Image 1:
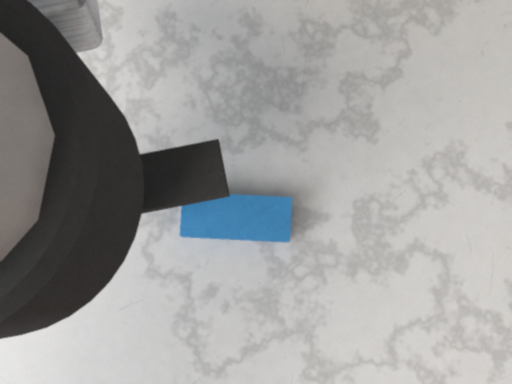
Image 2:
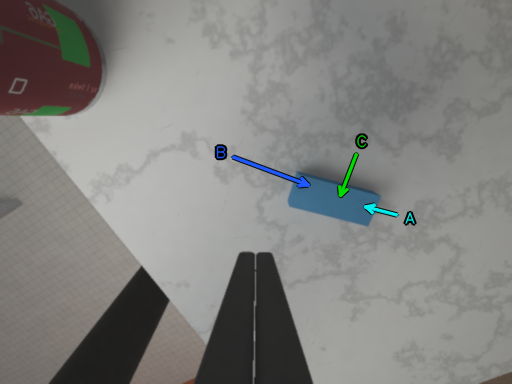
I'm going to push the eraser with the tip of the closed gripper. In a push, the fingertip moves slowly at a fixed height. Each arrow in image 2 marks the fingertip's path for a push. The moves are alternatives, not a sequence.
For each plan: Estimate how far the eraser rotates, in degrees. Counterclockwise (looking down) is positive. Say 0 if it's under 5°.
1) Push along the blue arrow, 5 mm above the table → 0
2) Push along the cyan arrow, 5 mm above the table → 0
